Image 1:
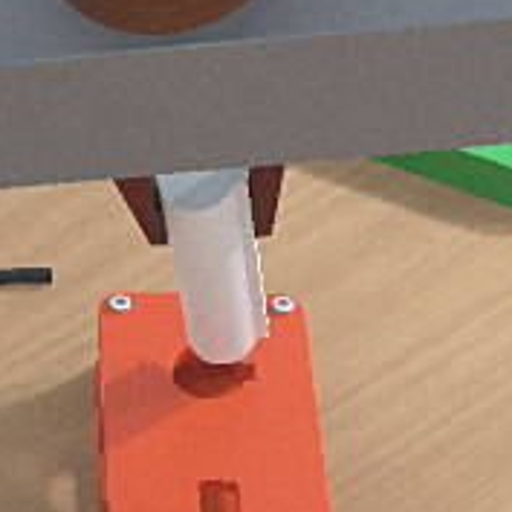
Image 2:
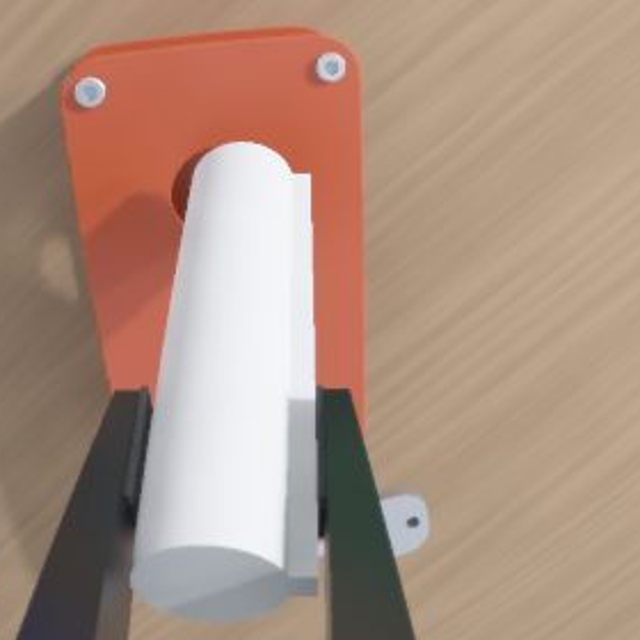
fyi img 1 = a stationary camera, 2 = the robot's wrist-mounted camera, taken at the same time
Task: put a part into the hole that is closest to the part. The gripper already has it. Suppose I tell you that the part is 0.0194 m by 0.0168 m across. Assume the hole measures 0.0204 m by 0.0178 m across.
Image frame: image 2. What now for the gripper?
Swing the part's tail end 14° right and 13° towards the camera, pivoting on its leading end. Move the part 4.1 mm left and 3.2 mm away from the camera. Then guide it straight in.

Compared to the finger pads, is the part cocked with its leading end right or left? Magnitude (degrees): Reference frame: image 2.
0°

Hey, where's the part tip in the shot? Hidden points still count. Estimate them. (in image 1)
(222, 333)

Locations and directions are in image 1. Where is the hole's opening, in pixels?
(207, 370)

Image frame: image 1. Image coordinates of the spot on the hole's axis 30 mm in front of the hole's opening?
(218, 282)

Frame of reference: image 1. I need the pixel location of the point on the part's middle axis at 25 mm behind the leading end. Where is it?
(214, 283)

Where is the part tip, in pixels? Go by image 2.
(242, 185)

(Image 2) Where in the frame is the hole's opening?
(221, 196)

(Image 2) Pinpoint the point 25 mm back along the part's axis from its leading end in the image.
(234, 280)

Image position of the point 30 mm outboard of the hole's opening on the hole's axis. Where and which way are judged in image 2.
(240, 254)

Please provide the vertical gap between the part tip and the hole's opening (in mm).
8.8

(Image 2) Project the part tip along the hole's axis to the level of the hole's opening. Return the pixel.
(237, 172)

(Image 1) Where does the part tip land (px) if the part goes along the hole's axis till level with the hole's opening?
(219, 358)

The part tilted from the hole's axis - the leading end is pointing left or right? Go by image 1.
Right

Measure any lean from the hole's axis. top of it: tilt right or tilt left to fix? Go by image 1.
right
